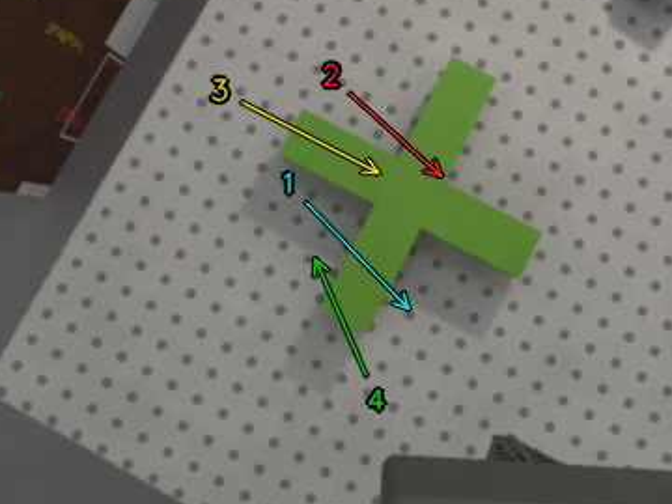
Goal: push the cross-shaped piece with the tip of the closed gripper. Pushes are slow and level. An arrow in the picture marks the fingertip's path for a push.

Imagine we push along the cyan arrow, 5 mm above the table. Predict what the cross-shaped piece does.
It slides, and turns counterclockwise by about 35° (seen from above).
